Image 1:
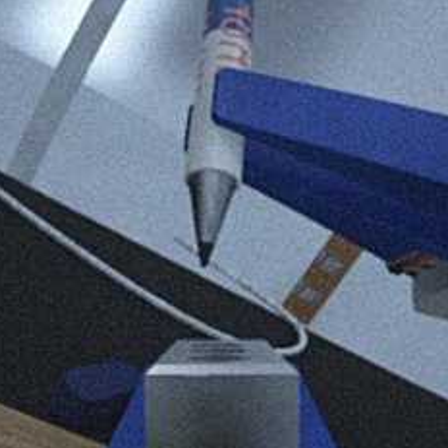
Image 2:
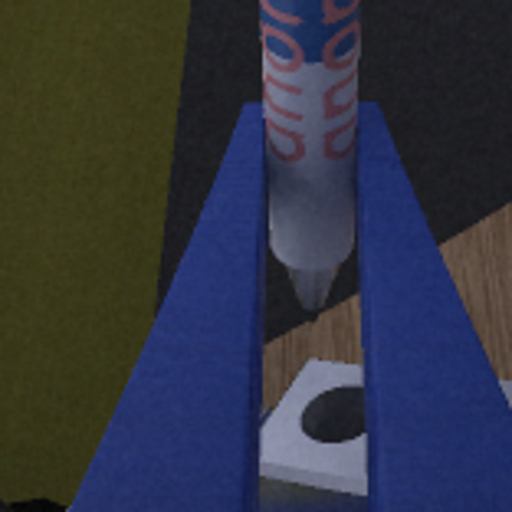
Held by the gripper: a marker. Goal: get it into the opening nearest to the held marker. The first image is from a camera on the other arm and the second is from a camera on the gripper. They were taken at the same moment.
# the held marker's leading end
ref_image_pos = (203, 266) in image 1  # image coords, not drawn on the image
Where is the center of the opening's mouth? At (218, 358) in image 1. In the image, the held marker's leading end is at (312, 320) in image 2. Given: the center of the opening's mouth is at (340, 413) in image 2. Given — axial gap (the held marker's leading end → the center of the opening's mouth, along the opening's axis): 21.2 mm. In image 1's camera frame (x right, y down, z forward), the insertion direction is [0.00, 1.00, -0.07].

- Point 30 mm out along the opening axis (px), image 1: (218, 229)
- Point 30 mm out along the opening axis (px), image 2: (299, 296)
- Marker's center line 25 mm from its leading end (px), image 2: (312, 228)
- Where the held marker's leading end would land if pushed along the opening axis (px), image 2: (340, 400)
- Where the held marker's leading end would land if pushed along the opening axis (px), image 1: (203, 358)
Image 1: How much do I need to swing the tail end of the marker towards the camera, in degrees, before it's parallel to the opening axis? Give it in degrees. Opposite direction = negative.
+19
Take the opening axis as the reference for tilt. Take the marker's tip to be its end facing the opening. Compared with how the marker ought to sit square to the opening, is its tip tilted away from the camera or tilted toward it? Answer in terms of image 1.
Toward it
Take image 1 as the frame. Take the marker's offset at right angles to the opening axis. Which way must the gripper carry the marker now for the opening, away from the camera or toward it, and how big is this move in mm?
Away from the camera, 1.6 mm.
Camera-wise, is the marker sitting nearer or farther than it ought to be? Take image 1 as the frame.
nearer
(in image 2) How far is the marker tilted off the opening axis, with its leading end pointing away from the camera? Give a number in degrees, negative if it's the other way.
+16
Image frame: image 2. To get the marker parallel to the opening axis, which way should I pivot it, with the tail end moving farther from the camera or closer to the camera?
Farther
